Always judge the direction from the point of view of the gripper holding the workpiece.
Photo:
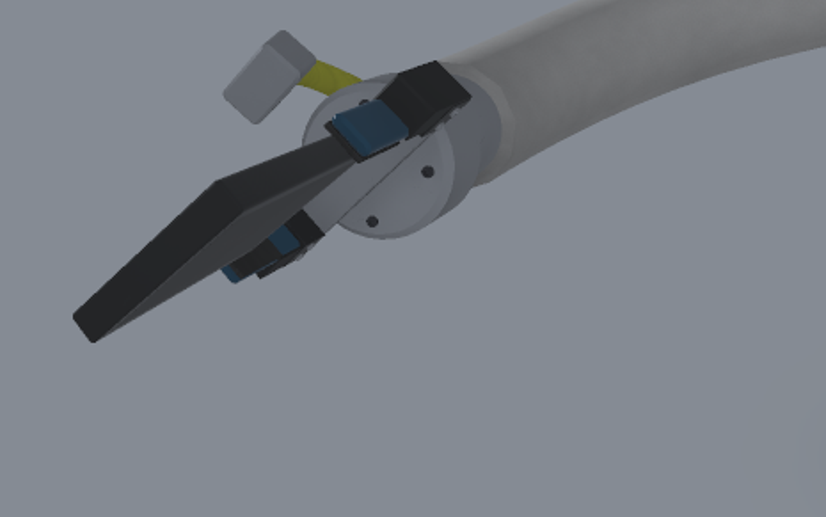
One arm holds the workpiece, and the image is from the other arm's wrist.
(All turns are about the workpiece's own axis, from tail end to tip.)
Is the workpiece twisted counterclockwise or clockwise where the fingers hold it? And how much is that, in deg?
counterclockwise, 3°

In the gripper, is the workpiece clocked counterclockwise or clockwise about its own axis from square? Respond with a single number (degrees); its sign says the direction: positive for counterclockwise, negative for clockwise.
3

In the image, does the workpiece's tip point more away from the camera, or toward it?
toward
